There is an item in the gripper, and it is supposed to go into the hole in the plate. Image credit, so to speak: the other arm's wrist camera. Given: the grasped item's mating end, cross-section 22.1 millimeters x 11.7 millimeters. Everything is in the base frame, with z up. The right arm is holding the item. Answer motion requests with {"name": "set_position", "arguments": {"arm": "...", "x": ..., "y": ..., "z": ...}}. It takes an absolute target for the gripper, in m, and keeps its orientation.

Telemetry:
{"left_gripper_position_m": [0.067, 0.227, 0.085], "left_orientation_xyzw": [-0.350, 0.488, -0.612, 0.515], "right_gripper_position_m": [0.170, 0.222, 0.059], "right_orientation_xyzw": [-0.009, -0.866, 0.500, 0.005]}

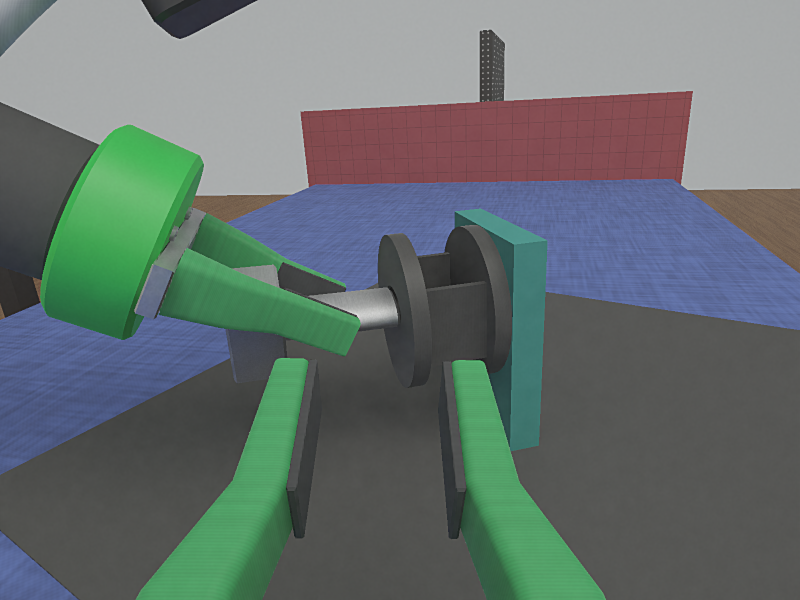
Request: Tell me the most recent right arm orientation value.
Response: [-0.009, -0.866, 0.500, 0.005]
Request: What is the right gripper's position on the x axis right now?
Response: 0.170 m
